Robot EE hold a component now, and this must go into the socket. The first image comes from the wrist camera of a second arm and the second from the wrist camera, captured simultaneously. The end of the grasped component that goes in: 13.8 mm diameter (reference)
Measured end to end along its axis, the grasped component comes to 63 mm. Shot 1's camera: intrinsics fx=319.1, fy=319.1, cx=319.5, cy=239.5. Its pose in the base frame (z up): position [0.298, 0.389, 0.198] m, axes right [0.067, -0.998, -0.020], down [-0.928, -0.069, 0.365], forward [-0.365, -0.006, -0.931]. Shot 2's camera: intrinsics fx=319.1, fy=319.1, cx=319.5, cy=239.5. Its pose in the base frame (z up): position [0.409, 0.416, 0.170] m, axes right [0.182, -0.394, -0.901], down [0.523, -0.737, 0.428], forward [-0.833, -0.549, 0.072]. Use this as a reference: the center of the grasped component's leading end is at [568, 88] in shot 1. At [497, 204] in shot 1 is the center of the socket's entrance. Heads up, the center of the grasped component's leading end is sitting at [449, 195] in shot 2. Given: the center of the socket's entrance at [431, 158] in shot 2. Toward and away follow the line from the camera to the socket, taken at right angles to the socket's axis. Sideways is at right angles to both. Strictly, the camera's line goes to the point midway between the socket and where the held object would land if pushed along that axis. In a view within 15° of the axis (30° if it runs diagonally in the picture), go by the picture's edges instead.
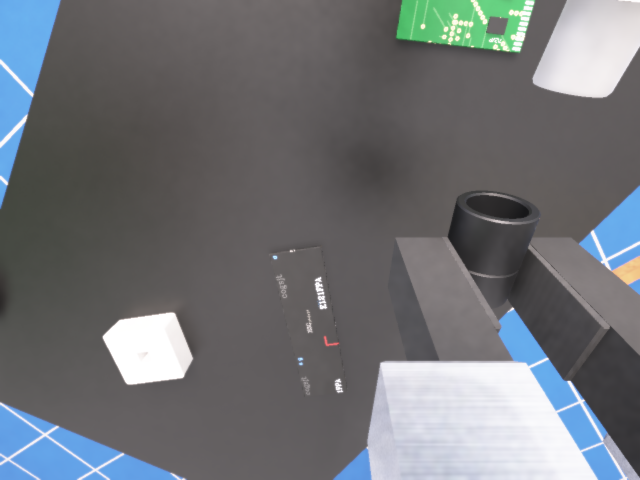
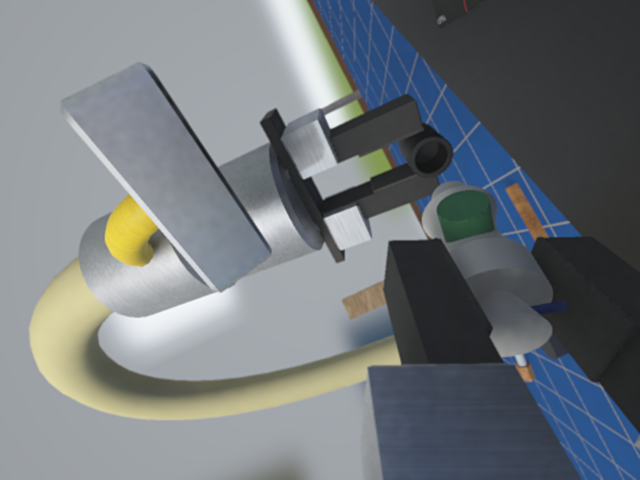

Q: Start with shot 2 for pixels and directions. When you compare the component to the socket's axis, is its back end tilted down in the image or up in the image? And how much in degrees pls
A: Down, 7°
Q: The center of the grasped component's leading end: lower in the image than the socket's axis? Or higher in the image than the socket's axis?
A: Lower
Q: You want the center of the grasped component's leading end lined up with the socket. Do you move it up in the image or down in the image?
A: Up
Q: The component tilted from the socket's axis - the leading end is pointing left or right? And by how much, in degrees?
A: Right, 5°
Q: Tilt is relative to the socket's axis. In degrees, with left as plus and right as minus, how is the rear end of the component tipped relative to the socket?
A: +5°
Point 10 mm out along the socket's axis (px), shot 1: [509, 165]
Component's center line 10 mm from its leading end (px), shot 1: [599, 28]
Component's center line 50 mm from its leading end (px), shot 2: [491, 294]
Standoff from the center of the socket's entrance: 26.8 mm
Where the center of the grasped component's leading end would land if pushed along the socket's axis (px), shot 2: [430, 171]
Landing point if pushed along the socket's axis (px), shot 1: [524, 208]
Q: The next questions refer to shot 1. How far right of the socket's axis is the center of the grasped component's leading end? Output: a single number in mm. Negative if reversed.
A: 5.9
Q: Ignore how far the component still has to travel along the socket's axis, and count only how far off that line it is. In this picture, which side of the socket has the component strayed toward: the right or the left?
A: It has strayed toward the right.
